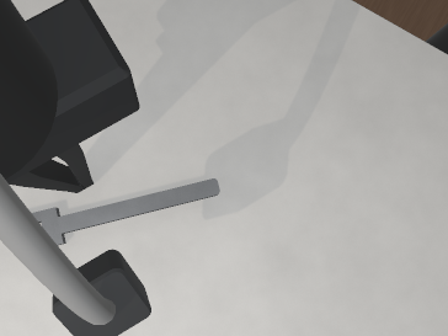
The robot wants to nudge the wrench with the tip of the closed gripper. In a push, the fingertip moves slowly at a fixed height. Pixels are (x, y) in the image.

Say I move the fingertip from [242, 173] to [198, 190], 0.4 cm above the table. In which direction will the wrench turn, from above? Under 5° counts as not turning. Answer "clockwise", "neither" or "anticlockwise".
neither
